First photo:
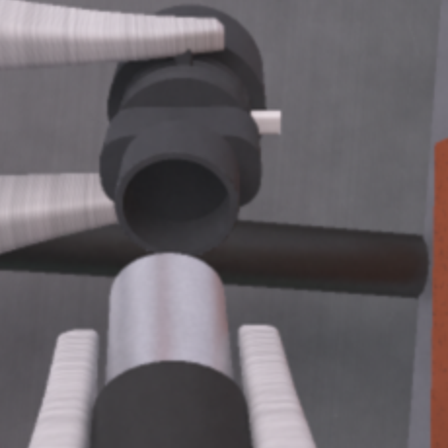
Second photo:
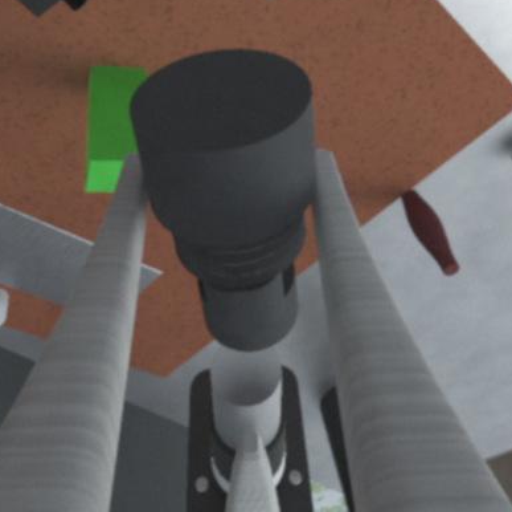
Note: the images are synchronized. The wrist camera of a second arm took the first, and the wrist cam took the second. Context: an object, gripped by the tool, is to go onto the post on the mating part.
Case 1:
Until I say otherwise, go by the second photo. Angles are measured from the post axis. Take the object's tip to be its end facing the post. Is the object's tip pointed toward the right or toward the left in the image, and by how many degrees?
Toward the right, 5°
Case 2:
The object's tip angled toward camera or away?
toward
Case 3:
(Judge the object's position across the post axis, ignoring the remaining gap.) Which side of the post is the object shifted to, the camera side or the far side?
The far side, 2.3 mm.
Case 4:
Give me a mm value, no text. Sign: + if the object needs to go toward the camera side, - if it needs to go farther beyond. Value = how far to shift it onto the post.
2.3
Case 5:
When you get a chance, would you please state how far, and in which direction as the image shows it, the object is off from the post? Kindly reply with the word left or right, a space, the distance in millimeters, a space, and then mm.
right 1.6 mm
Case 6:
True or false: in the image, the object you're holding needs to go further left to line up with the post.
True
